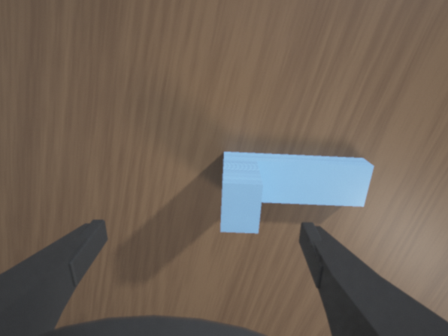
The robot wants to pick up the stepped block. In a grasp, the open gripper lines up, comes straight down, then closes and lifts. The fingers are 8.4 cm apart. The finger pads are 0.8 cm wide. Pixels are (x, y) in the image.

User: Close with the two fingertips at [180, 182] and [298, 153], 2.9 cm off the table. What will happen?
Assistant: It's held firmly, and lifts cleanly.
